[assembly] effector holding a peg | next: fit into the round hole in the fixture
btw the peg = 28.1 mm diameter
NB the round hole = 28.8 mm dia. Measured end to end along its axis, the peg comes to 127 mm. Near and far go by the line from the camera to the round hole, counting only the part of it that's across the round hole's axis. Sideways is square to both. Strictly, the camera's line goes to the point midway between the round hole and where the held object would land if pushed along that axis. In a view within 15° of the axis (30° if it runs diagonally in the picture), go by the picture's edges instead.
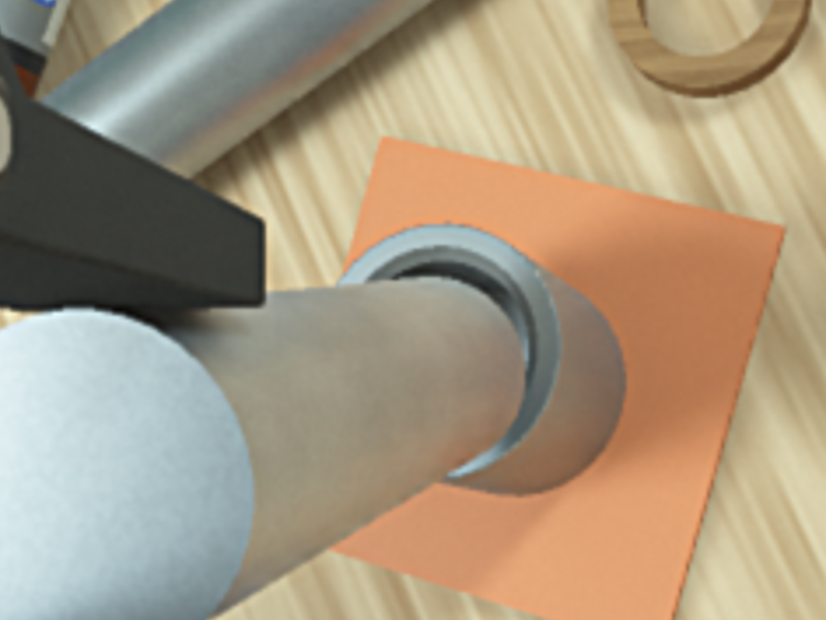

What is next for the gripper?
Tilt the peg's tail end 8° toward the top of the picture and 9° further from the camera, pivoting on its leading end. Move the peg 3.4 mm toward the top of the picture and 5.7 mm further from the camera. Then push it straight in.
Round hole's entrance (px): (434, 350)
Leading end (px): (430, 373)
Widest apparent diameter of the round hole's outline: 187 px
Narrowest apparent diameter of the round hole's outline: 175 px
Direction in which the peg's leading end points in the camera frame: [0.23, -0.13, 0.96]
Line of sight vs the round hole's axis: 19°
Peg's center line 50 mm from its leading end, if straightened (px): (302, 324)
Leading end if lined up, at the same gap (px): (405, 338)
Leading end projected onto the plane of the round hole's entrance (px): (458, 384)
